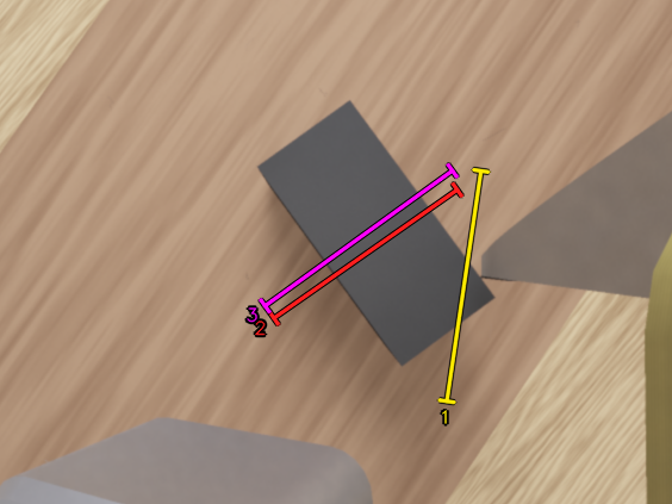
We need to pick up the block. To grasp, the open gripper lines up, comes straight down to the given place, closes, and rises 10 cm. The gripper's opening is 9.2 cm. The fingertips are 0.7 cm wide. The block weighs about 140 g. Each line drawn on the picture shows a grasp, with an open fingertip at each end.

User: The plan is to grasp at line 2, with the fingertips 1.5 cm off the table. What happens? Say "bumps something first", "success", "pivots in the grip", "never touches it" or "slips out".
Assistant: success
